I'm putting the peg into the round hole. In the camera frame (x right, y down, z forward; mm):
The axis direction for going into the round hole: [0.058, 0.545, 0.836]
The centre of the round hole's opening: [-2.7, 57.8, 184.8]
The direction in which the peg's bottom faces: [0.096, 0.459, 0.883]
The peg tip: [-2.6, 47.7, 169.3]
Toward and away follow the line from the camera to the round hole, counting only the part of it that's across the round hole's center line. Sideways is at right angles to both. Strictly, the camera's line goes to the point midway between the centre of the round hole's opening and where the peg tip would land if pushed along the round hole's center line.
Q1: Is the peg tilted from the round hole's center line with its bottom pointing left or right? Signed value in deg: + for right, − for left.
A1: 3
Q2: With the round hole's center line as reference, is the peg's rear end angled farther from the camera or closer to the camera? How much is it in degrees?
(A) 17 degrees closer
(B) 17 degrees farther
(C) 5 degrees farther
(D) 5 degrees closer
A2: D
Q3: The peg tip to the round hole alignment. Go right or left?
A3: Left
